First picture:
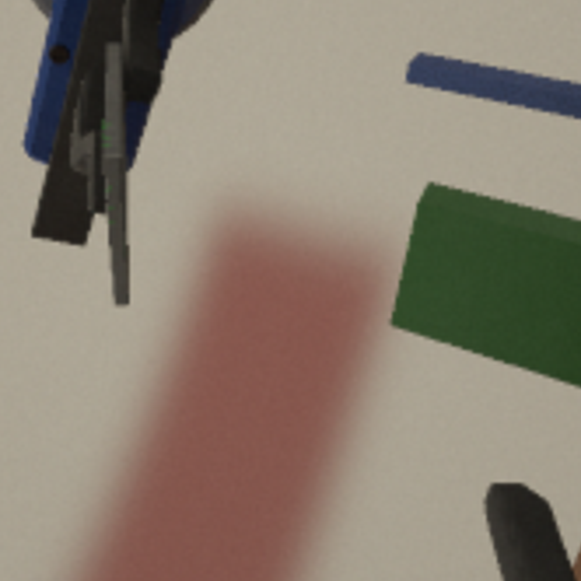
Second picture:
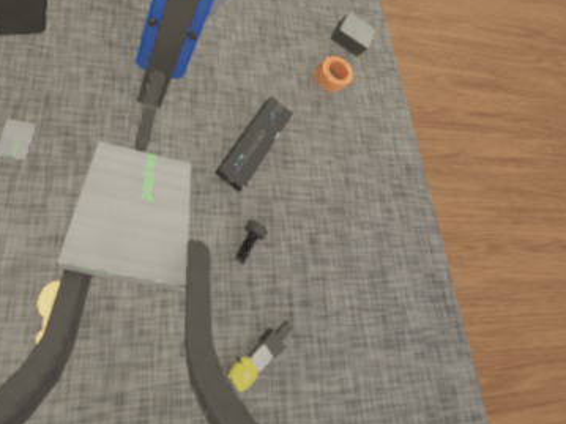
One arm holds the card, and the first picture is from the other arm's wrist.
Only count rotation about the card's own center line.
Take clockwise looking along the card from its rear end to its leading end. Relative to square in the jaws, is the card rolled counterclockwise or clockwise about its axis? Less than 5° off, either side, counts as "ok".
Clockwise
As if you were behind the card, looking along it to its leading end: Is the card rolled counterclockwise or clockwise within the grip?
Clockwise
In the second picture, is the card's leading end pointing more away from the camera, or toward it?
Away
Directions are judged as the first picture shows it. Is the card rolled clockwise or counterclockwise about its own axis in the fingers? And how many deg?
17° counterclockwise
